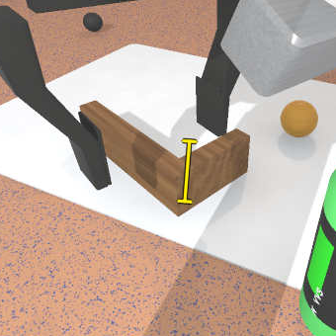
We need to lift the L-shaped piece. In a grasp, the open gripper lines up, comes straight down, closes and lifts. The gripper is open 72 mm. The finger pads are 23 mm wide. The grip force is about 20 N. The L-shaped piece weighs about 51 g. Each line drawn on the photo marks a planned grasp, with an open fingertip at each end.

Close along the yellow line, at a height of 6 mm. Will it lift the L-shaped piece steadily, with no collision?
No.
